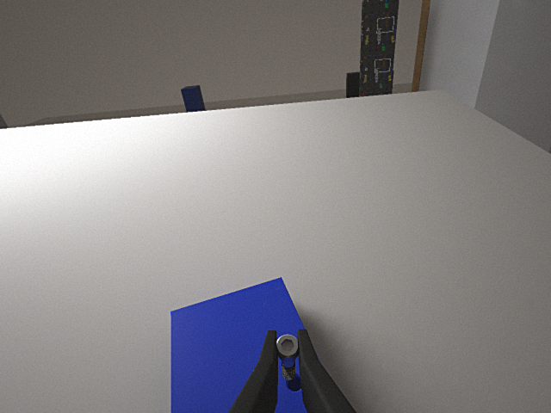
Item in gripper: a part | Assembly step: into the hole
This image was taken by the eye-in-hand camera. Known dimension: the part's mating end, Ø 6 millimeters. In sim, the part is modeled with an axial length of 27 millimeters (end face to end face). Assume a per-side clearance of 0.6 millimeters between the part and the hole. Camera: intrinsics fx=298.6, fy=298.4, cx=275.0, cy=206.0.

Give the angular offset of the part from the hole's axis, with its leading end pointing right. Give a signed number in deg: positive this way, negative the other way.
-2.9

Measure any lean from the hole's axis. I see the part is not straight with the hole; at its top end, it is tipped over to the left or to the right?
It is tipped to the right.

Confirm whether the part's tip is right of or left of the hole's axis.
left

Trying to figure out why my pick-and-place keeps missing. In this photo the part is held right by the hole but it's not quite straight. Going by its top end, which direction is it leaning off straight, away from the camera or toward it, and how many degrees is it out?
Toward the camera, 7.9°

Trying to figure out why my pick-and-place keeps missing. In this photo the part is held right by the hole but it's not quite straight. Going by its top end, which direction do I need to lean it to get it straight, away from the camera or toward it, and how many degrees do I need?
Away from the camera, 7.9°
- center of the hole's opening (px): [294, 382]
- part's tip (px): [288, 373]
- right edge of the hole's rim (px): [302, 381]
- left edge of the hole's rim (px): [287, 384]
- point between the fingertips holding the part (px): [287, 348]
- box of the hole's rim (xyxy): [287, 374, 302, 390]
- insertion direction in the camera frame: [0.11, 0.84, 0.53]
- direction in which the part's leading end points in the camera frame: [0.05, 0.77, 0.64]
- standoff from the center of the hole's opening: 8.0 mm
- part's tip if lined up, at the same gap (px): [293, 373]
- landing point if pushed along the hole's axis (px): [290, 382]
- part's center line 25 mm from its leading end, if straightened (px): [283, 339]
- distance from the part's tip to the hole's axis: 2.1 mm
